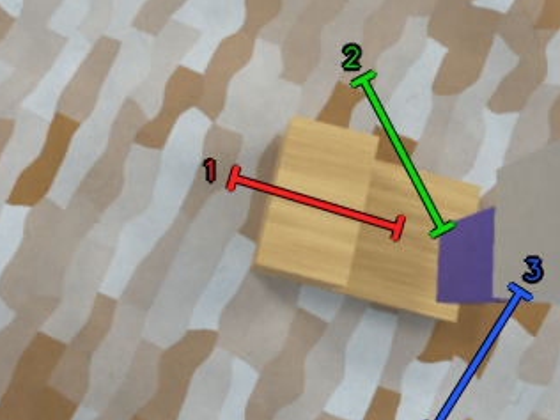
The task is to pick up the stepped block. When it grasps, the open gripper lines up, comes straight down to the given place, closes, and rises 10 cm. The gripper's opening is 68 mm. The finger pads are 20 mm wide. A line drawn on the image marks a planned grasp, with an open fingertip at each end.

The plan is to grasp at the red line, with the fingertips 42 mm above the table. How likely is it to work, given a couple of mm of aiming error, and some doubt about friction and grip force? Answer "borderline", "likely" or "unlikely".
likely
